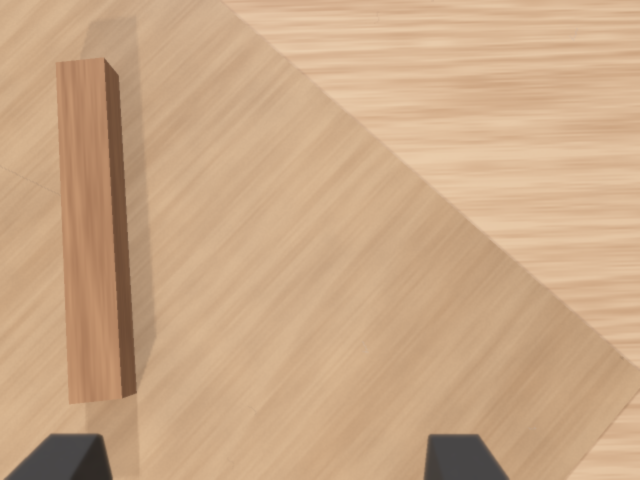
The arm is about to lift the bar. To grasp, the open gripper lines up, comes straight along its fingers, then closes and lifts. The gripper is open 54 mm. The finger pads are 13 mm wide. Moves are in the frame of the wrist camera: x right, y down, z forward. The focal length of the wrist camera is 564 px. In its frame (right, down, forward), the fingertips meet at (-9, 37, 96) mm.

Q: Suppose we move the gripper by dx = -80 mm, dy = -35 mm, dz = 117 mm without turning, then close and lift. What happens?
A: It's held firmly, and lifts cleanly.

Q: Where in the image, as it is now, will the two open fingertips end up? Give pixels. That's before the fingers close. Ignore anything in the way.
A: (12, 246) and (155, 246)
